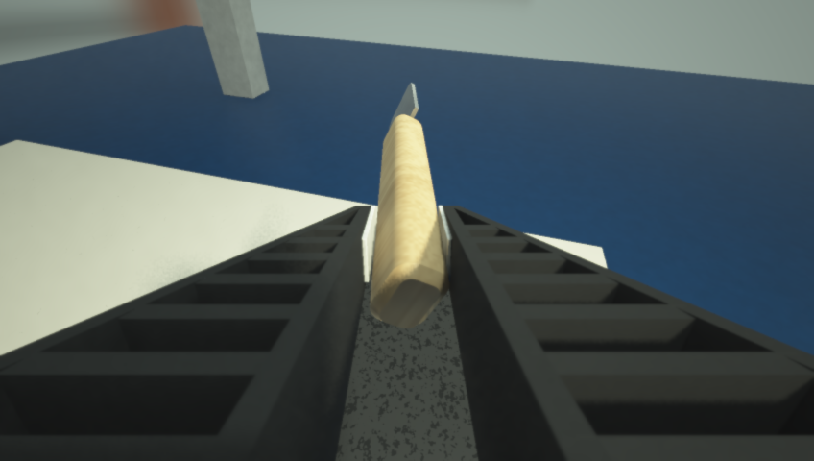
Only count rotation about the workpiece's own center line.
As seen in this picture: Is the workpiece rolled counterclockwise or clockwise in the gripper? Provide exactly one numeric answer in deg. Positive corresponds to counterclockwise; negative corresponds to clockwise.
-28

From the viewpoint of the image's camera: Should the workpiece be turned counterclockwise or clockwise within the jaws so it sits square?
Counterclockwise
